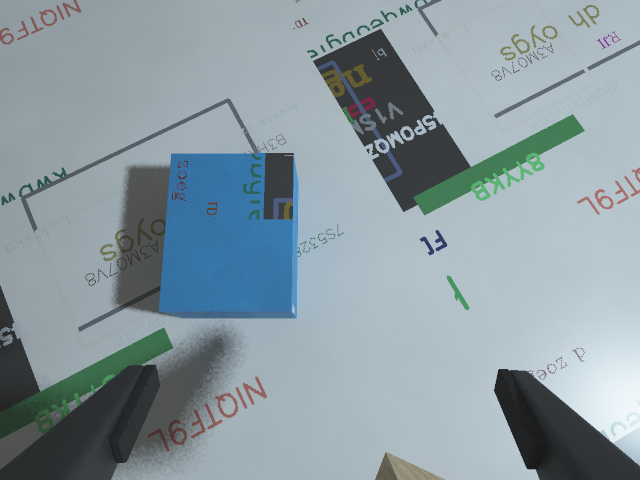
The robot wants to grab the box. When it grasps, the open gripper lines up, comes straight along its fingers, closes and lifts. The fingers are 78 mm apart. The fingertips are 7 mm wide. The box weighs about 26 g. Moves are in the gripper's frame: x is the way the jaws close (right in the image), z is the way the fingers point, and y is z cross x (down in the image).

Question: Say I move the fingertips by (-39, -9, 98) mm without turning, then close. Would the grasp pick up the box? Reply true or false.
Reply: true

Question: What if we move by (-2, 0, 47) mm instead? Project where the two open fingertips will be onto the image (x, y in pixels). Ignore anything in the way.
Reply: (200, 273) and (445, 276)

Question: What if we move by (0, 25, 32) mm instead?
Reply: (202, 365) and (451, 369)

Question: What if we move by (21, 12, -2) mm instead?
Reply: (248, 420) and (578, 425)
